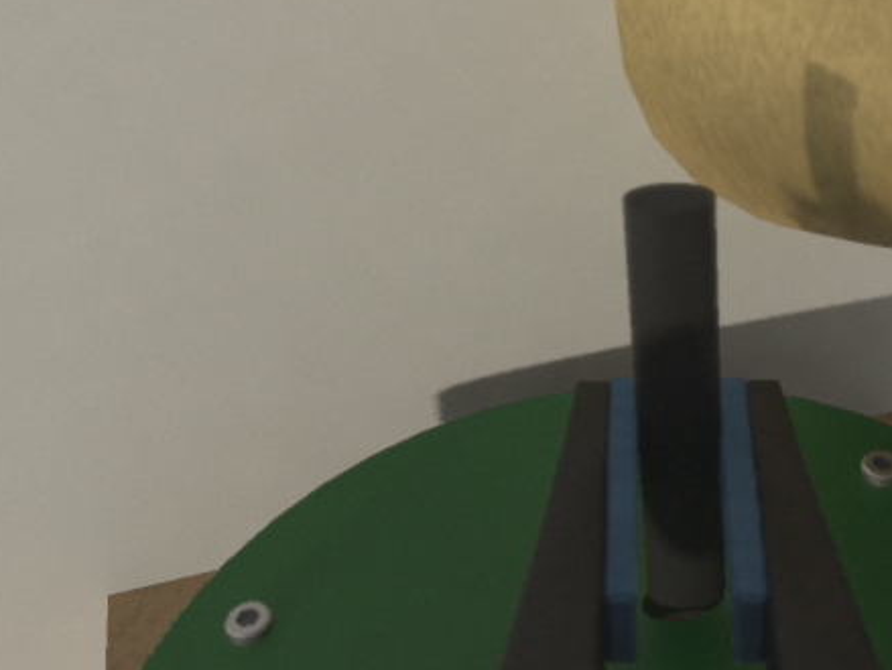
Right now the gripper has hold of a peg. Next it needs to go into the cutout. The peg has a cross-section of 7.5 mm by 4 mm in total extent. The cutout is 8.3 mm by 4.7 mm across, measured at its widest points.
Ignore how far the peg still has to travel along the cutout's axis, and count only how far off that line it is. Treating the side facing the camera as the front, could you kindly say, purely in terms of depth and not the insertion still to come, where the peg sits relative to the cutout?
In front of it
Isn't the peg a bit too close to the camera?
Yes
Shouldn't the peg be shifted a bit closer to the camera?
No
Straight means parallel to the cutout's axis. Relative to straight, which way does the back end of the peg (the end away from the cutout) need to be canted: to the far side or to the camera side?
Far side
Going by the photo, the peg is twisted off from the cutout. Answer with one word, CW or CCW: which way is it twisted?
CW
